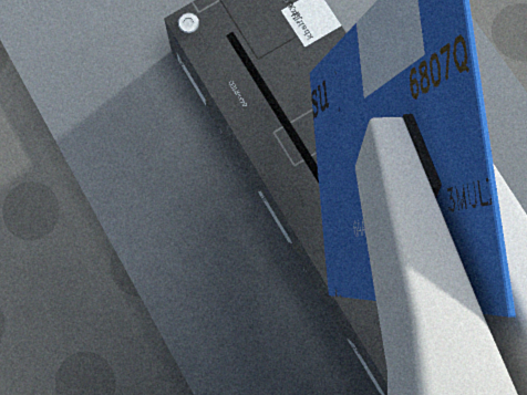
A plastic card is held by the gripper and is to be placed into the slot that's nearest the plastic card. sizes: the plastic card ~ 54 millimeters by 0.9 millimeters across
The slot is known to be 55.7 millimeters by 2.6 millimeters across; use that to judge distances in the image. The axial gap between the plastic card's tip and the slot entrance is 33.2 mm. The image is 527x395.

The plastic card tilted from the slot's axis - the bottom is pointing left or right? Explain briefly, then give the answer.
Bottom at (320, 179)
50 mm back along its center line: (389, 147)
If it were straight, that would be at (360, 166)
The difference has a component of 31.3 px right
At about 5.75 px/mm, that's 31.3 / 5.75 = 5.4 mm
Its rear end leans asin(5.4 / 50) = 6° that way, so its bottom points left
=> Left
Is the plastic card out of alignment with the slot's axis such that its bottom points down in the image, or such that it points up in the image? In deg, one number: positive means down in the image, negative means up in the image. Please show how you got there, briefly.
Bottom at (320, 179)
50 mm back along its center line: (389, 147)
If it were straight, that would be at (360, 166)
The difference has a component of 19.2 px up in the image
At about 5.6 px/mm, that's 19.2 / 5.6 = 3.4 mm
Its rear end leans asin(3.4 / 50) = 4° that way, so its bottom points down in the image
=> 4
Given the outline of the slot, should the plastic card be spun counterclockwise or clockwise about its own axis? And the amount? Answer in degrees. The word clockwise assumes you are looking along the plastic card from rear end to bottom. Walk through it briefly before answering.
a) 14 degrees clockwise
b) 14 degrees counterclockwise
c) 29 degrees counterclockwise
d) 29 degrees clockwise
Across its bottom, its midline runs from (311, 78) to (329, 289)
Matched to the slot, that would run from (264, 91) to (380, 274)
So it's rolled about 29° clockwise
=> c
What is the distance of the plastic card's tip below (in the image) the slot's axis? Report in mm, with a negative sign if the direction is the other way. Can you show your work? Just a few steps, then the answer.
Bottom at (320, 179), slot at (278, 112)
Gap along the axis ≈ 33.2 mm
Pushed straight in, it lands at (303, 185)
Its miss has a component of 73.6 px down in the image
Scale that way ≈ 3.45 px/mm
Offset = 73.6 / 3.45 = 21.3 mm
=> 21.3
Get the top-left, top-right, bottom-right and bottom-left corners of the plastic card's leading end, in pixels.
(309, 78), (313, 78), (331, 289), (327, 289)
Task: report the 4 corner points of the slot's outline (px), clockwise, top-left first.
(225, 35), (232, 31), (335, 193), (327, 197)
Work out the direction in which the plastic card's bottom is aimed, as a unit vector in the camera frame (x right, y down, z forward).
[0.01, 0.27, 0.96]
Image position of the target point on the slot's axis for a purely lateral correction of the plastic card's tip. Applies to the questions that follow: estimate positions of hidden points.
(290, 94)
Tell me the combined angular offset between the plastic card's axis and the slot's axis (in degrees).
7
